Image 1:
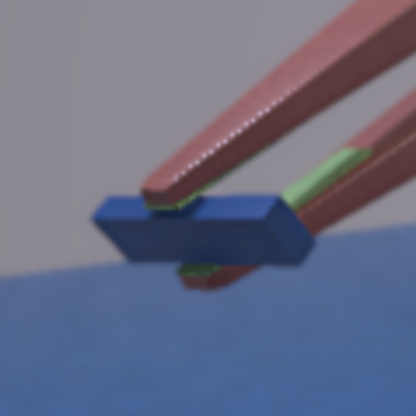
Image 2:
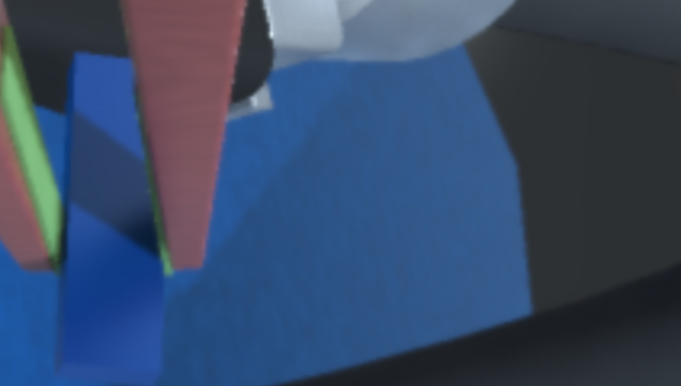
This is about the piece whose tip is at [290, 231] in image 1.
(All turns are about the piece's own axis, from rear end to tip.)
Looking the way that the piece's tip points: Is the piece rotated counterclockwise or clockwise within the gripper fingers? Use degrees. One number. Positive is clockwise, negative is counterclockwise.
17
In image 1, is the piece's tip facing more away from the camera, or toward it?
toward
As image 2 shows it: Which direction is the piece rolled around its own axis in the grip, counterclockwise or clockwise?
clockwise
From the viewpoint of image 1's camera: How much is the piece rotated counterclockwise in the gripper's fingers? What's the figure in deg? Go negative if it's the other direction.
17
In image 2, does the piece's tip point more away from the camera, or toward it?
away
